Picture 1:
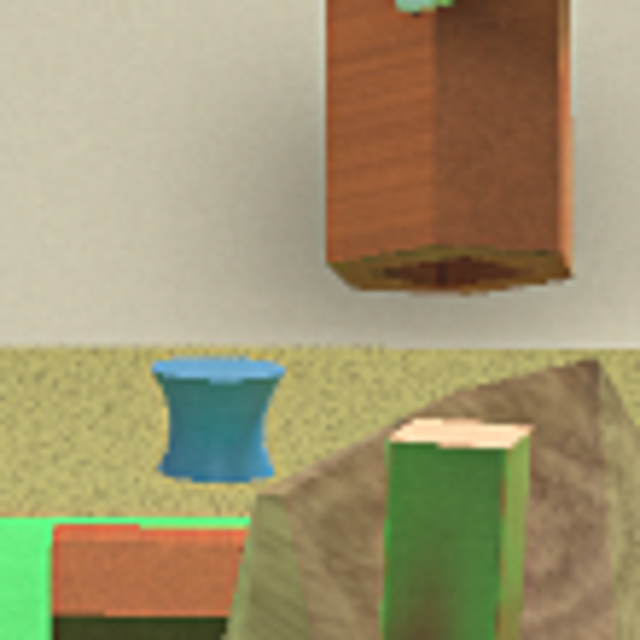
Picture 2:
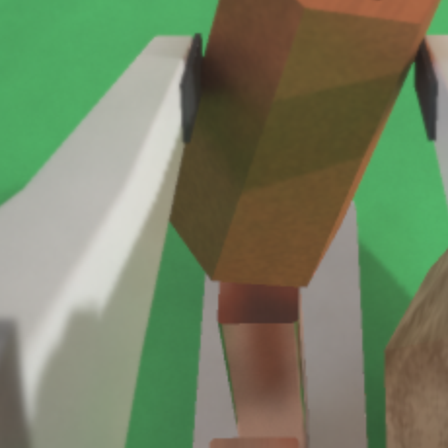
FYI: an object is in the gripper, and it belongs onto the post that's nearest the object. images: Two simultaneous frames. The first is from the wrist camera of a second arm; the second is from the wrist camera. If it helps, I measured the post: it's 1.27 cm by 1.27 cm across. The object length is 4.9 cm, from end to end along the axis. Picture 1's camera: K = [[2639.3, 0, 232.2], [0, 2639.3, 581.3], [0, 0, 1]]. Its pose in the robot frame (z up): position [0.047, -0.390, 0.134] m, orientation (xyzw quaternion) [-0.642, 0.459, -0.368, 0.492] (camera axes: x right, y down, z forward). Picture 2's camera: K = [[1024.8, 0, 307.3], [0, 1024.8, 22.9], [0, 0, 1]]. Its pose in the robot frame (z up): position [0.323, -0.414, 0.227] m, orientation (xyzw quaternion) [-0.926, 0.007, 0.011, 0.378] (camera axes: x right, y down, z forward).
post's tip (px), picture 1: [460, 433]
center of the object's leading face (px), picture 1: [452, 273]
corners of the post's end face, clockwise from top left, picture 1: [386, 439], [416, 418], [533, 427], [507, 449]
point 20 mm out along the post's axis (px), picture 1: [469, 241]
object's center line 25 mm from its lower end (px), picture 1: [449, 34]
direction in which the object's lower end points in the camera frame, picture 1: [0.00, 1.00, -0.07]
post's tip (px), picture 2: [259, 286]
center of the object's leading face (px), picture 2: [252, 218]
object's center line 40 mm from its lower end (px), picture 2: [327, 12]
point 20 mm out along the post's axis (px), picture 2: [250, 215]
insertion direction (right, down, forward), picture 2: [0.03, 0.70, 0.71]
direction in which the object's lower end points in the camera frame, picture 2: [-0.26, 0.76, 0.60]
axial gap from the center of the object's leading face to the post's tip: 16.6 mm
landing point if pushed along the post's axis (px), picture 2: [259, 277]
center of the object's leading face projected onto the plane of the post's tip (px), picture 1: [445, 432]

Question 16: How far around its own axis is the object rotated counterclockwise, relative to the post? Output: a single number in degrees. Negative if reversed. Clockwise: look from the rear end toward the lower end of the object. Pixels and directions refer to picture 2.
-24

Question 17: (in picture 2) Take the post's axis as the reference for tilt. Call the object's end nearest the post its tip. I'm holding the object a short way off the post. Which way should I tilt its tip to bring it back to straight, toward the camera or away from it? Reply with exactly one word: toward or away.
away

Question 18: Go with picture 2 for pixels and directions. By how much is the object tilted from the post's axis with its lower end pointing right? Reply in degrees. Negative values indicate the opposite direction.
-18

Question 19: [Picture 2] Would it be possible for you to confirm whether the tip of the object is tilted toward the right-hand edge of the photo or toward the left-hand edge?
It is tilted toward the left-hand edge.

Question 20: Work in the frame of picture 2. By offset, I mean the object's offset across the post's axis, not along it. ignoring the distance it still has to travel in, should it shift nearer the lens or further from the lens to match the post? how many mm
nearer the lens, 1.6 mm

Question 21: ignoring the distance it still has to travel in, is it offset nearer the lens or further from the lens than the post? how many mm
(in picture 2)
further from the lens, 1.6 mm

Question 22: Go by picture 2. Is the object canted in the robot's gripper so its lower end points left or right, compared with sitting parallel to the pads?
left

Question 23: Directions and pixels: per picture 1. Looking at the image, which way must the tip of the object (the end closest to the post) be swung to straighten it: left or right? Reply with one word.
left
